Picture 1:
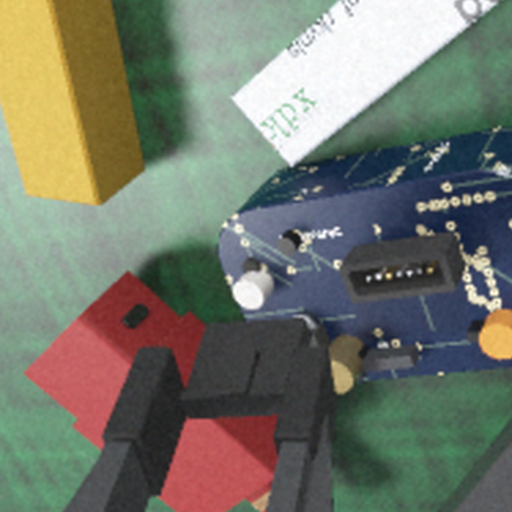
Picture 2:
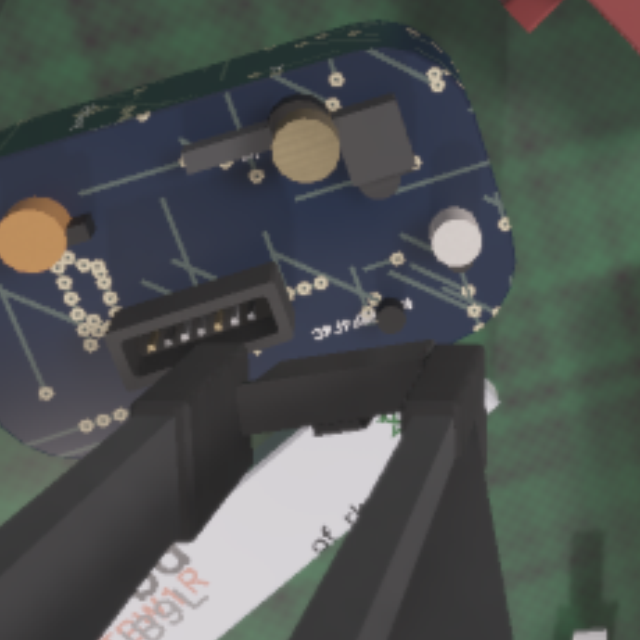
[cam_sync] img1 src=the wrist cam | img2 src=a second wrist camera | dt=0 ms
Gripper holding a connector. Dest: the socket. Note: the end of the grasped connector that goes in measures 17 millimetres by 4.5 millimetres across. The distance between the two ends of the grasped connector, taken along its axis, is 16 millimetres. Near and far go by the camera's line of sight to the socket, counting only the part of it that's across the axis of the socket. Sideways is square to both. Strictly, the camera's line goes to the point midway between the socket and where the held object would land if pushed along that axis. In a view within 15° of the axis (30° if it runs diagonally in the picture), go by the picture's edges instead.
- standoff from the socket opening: 18 mm
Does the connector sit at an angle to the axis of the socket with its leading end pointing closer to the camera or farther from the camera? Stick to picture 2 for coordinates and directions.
farther
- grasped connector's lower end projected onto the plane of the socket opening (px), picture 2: [356, 311]
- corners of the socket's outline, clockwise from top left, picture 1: [347, 272], [438, 259], [446, 284], [356, 296]
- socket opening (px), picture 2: [200, 336]
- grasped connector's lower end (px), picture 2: [359, 369]
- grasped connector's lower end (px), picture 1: [259, 328]
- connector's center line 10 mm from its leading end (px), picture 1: [246, 375]
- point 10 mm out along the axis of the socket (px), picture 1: [378, 307]
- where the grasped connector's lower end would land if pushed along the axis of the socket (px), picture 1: [300, 276]
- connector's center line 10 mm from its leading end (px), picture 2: [344, 385]
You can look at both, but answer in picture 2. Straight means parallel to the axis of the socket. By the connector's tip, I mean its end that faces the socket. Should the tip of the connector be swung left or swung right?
It should be swung left.
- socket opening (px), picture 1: [396, 278]
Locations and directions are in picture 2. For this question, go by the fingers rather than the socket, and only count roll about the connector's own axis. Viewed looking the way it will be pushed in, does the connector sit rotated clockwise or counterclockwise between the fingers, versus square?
counterclockwise
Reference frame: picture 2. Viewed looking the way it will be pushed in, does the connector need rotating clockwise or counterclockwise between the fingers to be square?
clockwise
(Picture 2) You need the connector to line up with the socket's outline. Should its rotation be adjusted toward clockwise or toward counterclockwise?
It should be adjusted toward counterclockwise.
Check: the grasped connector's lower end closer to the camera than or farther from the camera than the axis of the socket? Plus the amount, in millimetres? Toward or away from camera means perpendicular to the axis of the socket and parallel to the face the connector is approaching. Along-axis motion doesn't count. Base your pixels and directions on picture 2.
4 mm closer
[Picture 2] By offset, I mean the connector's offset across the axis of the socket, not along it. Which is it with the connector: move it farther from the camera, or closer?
Move it farther from the camera, 4 mm.
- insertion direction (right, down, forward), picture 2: [-0.21, -0.27, 0.94]
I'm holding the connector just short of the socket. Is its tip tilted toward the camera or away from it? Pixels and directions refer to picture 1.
Toward the camera.
